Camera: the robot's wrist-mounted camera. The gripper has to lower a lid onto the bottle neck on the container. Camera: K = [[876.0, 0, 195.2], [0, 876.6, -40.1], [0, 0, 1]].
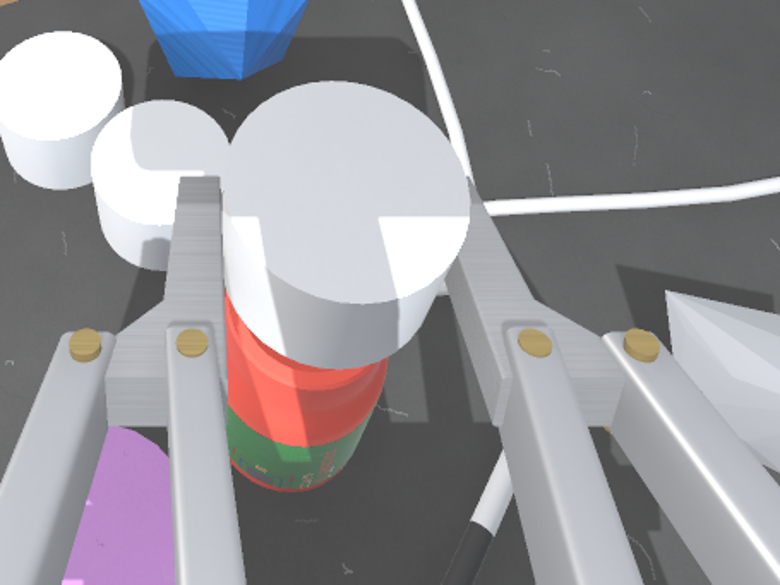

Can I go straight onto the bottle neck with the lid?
No. Move the lid 1.4 mm to the left. Then guide it straight on.

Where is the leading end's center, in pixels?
(326,258)

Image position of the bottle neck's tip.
(309,300)

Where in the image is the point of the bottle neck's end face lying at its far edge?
(325,228)

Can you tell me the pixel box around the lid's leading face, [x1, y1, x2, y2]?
[220, 163, 433, 369]

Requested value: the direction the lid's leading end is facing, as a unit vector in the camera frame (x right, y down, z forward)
[0.00, 0.68, 0.73]

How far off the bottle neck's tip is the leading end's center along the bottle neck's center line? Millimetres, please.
19.4 mm

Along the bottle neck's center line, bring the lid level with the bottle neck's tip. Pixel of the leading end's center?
(316,301)
